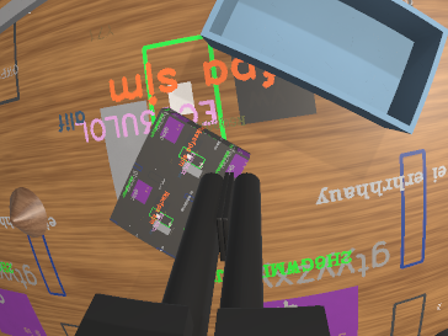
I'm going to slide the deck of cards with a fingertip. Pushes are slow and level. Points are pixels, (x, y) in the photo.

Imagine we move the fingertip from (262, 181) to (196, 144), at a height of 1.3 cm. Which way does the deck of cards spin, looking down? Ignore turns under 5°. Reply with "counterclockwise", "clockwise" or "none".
counterclockwise

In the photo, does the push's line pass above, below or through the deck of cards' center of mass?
Above it

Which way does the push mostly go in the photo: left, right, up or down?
left
